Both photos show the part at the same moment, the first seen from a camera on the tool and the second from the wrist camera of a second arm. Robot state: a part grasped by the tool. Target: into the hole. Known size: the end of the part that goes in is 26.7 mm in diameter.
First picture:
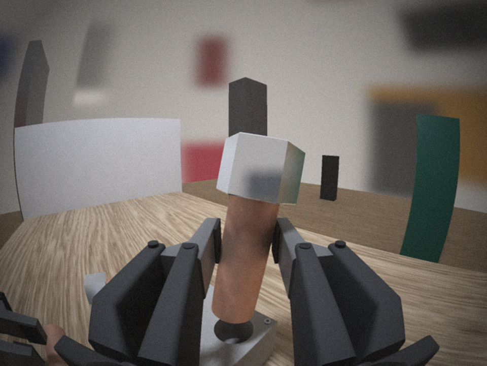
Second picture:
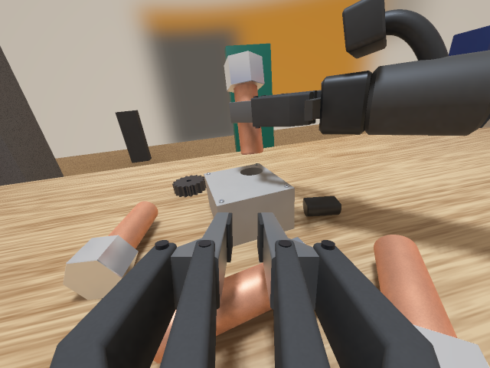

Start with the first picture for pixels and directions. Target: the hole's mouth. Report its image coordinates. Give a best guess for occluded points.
(233, 328)

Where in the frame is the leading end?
(232, 311)

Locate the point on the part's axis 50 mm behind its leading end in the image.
(246, 240)

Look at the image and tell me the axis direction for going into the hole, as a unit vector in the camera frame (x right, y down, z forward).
[0.00, 0.98, 0.20]

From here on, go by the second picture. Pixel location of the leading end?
(252, 153)

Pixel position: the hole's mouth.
(251, 171)

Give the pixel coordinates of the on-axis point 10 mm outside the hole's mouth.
(250, 163)

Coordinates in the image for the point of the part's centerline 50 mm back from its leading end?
(247, 110)

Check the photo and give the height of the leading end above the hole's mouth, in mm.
22.4 mm

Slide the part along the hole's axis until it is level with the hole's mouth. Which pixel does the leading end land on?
(253, 171)

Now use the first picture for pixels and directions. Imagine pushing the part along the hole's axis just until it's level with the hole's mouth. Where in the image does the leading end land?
(233, 332)

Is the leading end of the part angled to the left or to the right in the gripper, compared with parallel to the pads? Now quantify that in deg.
left, 11°

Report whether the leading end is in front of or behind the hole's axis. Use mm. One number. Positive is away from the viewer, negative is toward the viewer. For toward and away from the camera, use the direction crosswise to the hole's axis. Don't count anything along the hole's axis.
-3.4

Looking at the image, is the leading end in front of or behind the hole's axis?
in front

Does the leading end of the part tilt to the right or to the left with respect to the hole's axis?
left

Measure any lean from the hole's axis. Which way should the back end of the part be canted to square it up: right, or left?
It should be canted left.

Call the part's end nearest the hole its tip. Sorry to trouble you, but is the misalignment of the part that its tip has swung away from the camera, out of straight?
No

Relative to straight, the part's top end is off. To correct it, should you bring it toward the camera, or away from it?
toward
